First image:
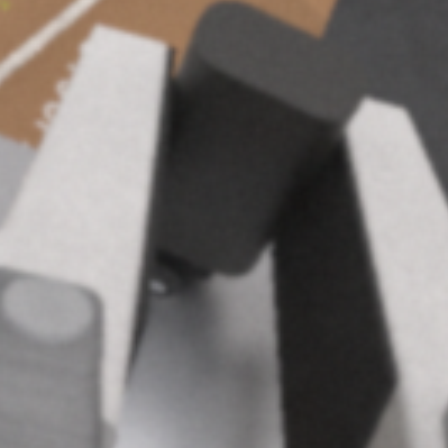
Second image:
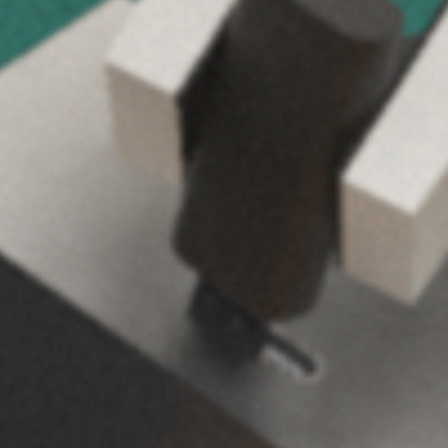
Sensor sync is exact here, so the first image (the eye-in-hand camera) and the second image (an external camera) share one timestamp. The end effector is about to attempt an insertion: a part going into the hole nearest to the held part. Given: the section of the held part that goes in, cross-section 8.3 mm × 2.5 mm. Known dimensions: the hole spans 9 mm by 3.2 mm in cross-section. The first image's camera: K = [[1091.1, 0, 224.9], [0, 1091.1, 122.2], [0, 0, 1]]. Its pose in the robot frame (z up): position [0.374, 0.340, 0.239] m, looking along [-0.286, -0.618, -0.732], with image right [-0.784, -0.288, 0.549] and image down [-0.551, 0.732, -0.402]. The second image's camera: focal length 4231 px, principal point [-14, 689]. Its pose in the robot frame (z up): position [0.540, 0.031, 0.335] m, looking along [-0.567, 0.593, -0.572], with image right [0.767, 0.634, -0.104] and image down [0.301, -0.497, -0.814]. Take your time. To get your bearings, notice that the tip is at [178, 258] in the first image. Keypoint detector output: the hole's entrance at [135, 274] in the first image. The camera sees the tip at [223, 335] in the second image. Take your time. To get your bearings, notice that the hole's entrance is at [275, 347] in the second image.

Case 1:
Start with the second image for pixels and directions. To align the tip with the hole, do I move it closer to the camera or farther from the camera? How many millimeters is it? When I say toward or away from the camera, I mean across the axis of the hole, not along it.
Farther, 1.4 mm
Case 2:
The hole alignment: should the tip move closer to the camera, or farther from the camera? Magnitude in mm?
Farther, 1.4 mm
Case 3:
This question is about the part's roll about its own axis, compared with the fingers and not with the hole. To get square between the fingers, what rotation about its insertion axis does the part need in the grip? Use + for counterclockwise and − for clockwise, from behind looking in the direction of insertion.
13°
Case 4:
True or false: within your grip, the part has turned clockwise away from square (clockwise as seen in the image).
True
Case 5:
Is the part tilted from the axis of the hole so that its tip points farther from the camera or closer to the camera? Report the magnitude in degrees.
Closer, 4°
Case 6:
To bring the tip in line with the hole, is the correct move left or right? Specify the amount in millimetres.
Right, 4.6 mm
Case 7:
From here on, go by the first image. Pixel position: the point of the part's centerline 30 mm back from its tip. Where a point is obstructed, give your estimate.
[255, 109]
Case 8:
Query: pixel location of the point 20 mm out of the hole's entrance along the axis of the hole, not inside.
[174, 172]
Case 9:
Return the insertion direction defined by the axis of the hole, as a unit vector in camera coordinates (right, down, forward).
[-0.24, 0.57, 0.79]
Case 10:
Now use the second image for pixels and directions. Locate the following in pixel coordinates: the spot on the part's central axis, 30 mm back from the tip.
[305, 61]
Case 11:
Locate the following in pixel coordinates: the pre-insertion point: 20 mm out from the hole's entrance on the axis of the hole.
[327, 178]
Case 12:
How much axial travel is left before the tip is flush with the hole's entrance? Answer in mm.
0.8 mm
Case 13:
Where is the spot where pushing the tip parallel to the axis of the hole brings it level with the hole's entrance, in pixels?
[221, 342]
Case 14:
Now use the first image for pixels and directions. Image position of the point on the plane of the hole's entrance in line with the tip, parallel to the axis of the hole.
[177, 261]
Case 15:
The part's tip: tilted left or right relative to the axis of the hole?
Left
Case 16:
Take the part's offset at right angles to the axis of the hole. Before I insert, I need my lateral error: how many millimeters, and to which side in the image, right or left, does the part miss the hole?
3.5 mm, right
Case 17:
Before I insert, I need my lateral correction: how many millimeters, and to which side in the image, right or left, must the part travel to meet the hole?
3.5 mm, left
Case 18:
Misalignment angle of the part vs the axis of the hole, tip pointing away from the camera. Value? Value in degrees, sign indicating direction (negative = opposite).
3
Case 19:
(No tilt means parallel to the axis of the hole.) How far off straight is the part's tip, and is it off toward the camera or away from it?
3°, away from the camera
